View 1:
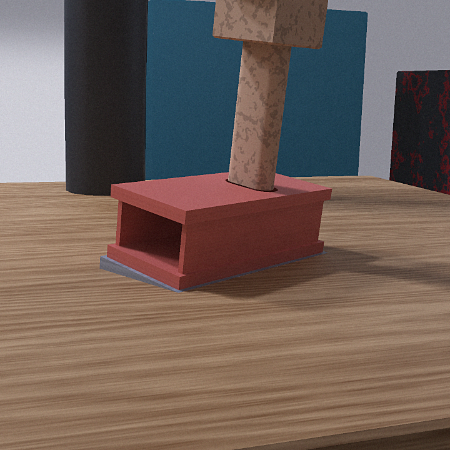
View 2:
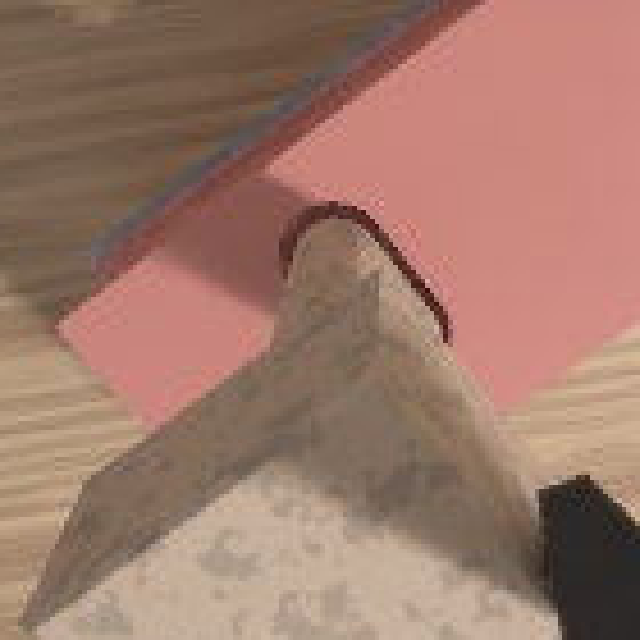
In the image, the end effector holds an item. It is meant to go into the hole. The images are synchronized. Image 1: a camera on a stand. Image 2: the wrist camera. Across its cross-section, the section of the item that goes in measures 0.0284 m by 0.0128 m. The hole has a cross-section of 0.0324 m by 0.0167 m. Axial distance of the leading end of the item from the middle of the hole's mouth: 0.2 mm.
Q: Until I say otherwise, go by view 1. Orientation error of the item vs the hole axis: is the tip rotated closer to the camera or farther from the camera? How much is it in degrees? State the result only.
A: 0°
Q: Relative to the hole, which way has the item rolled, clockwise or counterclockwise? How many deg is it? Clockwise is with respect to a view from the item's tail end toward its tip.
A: 0°
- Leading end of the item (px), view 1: (250, 184)
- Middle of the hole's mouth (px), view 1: (251, 184)
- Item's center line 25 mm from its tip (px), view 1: (255, 138)
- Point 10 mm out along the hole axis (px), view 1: (253, 166)
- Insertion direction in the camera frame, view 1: [-0.10, 0.96, 0.27]
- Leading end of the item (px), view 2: (368, 298)
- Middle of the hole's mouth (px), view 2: (365, 295)
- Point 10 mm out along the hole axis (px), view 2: (363, 316)
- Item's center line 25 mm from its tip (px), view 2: (363, 354)
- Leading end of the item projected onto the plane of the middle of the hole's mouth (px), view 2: (368, 298)
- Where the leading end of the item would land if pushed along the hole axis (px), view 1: (250, 184)
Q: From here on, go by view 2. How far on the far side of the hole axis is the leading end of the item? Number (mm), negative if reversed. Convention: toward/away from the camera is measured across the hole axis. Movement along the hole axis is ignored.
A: +0.4
